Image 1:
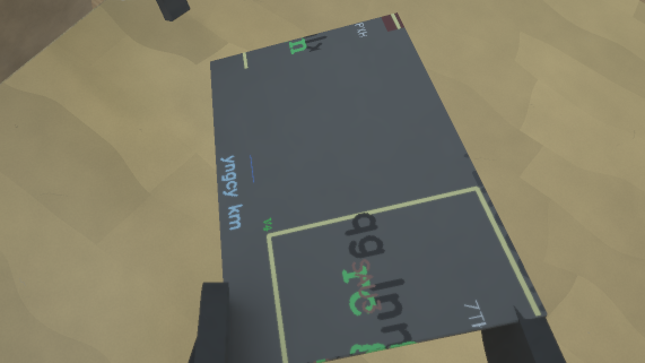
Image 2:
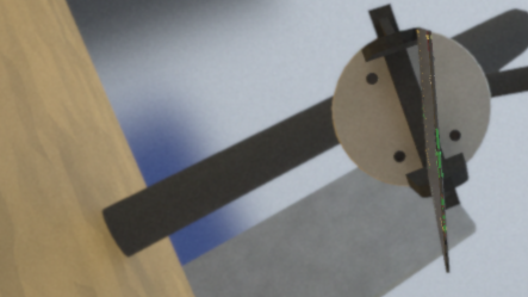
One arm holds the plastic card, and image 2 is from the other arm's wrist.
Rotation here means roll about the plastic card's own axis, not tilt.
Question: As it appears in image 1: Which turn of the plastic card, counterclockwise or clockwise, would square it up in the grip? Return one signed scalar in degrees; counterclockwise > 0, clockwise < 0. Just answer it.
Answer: -14.6

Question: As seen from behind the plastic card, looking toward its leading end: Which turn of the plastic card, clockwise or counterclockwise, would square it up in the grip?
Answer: clockwise

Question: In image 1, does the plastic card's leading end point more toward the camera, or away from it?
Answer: away
